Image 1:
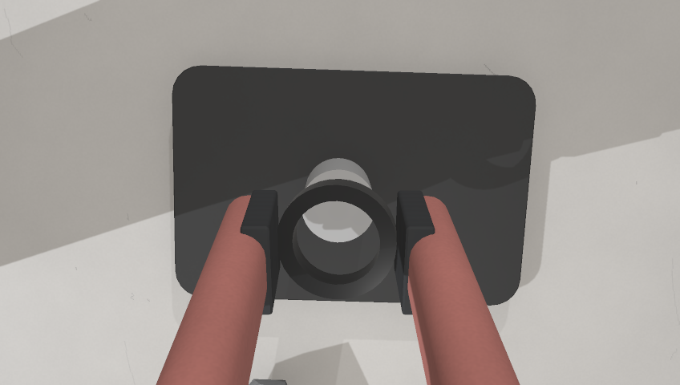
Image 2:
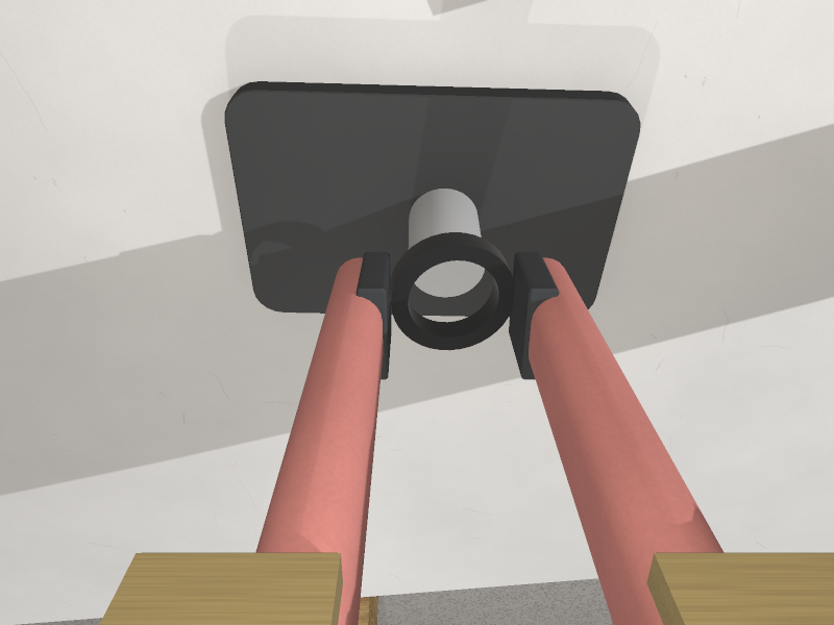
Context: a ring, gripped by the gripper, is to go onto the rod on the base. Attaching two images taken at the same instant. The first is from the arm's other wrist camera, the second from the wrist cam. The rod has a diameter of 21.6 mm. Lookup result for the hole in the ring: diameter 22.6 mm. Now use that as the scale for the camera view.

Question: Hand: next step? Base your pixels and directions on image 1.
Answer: Swing the ring's tail end 6° right and 4° up in the image, pivoting on its leading end. Shift the ring 5 mm up in the image. Then guide it straight on.
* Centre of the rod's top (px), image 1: [338, 206]
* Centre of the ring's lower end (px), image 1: [338, 235]
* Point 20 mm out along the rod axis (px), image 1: [338, 222]
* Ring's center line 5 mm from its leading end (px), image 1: [336, 241]
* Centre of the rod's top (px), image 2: [446, 266]
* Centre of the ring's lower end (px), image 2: [449, 286]
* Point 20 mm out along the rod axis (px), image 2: [449, 311]
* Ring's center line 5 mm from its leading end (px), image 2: [452, 296]
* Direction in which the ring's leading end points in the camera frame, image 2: [-0.10, -0.56, 0.82]
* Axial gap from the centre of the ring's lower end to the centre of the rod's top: 15 mm
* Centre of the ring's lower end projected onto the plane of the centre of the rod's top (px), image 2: [447, 252]
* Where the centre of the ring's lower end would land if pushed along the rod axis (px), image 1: [338, 221]
